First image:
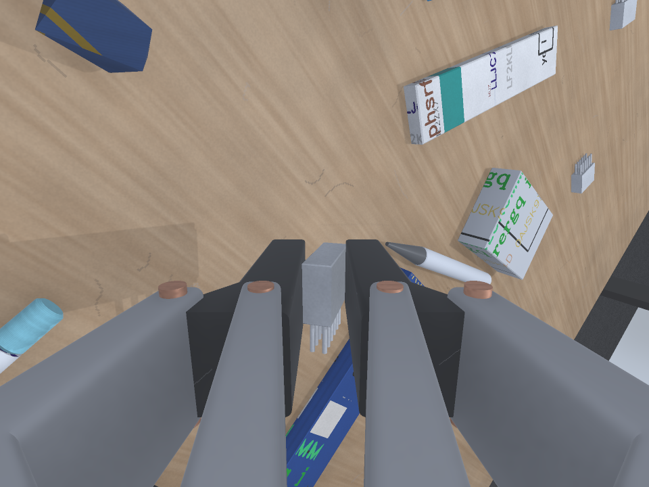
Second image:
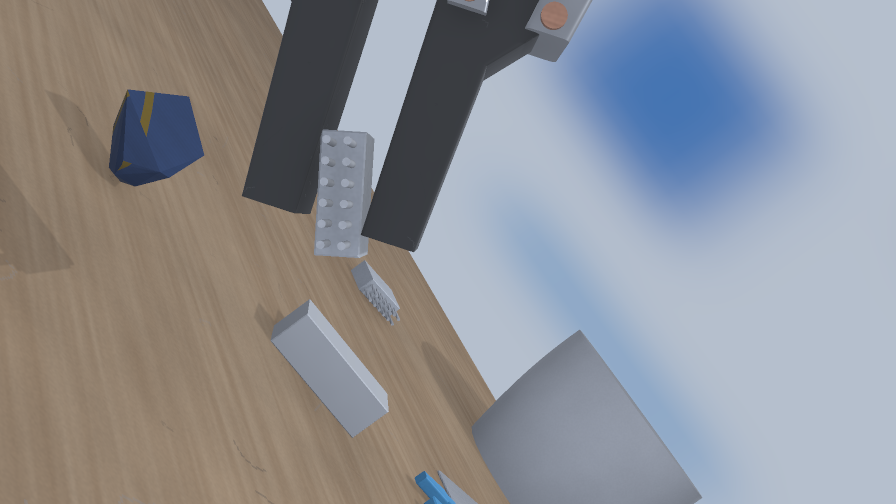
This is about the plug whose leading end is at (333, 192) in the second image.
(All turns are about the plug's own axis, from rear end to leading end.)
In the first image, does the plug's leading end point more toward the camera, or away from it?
away

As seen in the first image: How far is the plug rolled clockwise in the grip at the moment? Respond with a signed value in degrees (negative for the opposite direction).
14

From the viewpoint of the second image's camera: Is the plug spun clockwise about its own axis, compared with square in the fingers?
no
